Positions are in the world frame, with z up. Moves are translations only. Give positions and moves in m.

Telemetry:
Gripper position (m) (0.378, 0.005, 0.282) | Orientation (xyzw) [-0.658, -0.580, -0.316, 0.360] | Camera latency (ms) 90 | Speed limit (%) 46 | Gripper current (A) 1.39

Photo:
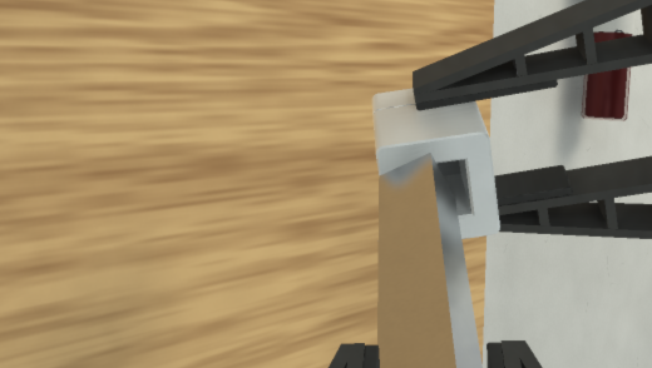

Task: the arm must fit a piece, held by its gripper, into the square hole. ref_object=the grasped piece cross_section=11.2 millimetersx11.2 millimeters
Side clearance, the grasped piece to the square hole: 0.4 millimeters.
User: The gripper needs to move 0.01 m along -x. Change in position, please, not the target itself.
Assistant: (-0.010, 0.000, 0.000)
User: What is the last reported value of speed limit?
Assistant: 46%
